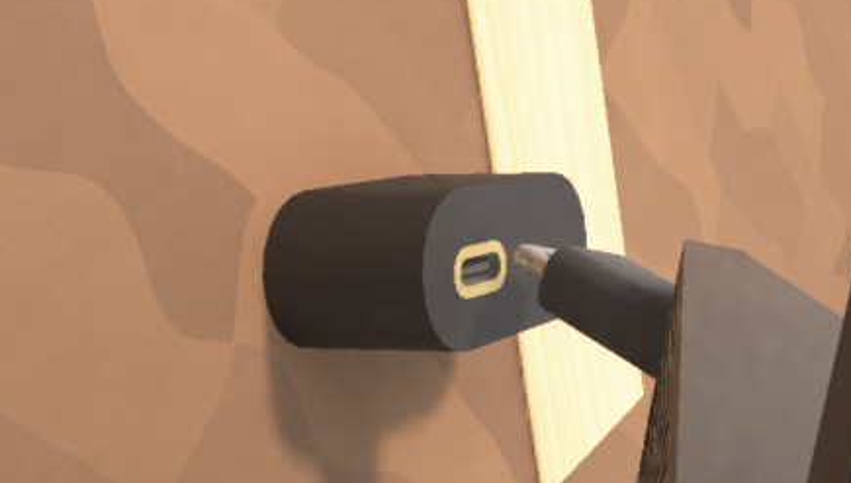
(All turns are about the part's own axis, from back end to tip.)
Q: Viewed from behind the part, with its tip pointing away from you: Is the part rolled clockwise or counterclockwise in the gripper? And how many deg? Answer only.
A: clockwise, 10.7 degrees
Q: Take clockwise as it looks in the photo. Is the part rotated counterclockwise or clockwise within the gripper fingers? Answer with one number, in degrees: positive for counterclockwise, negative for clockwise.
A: -10.7
